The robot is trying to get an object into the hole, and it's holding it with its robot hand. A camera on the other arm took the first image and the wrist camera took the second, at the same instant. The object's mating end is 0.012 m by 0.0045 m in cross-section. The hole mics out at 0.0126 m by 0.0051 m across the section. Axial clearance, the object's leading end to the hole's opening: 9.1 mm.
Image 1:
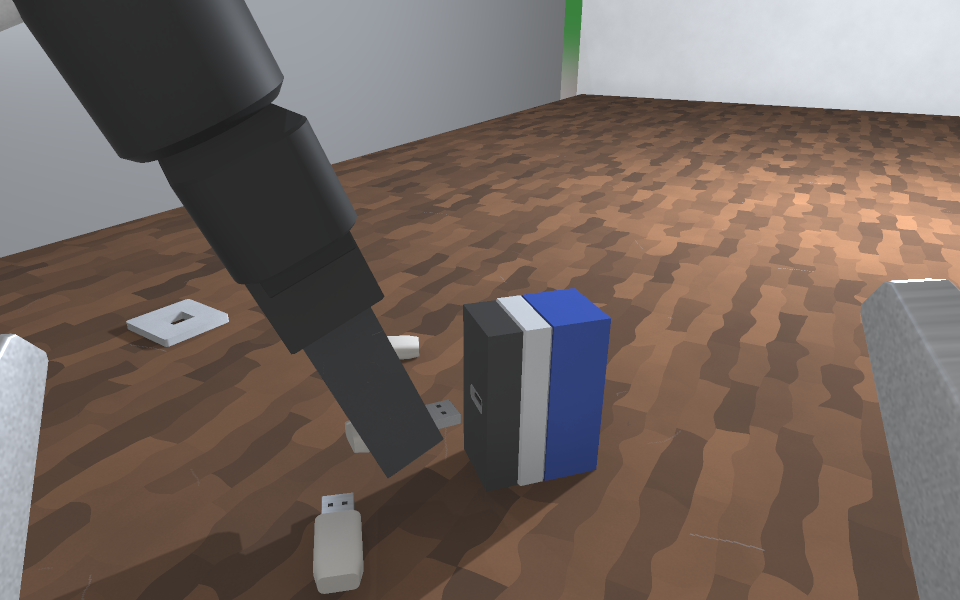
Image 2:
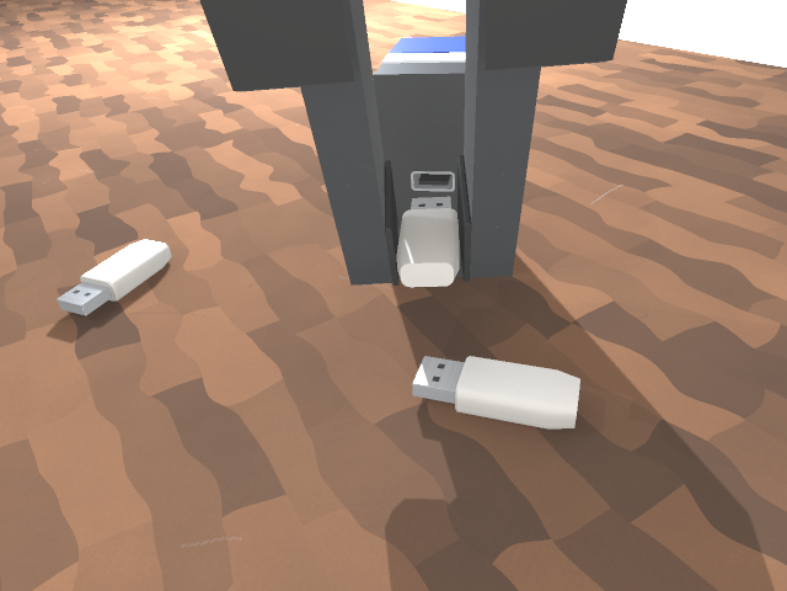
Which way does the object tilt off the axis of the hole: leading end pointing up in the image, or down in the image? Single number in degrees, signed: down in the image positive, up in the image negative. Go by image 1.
-4
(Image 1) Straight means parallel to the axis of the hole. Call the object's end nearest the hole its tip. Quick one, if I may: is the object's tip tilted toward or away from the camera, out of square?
Away
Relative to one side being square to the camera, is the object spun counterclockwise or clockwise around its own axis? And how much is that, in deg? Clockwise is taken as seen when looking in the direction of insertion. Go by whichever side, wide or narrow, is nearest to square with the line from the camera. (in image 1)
34° clockwise
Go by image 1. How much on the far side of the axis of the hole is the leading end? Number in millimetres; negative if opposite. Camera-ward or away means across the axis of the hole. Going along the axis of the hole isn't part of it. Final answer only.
+1
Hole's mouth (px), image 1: [476, 398]
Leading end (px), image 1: [454, 411]
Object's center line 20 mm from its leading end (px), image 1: [406, 423]
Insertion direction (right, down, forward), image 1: [0.95, -0.13, 0.29]
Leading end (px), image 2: [431, 203]
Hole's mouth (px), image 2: [432, 181]
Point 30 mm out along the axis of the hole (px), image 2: [417, 224]
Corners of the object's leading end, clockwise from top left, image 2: [412, 197], [450, 196], [451, 209], [412, 210]
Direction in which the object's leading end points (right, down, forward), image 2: [0.08, -0.56, 0.82]
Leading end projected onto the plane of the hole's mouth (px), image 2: [435, 191]
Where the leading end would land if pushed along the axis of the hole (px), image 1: [476, 407]
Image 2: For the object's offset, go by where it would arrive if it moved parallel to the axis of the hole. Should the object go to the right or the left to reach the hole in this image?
The left
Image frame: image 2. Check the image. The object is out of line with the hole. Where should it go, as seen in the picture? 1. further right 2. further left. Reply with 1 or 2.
2
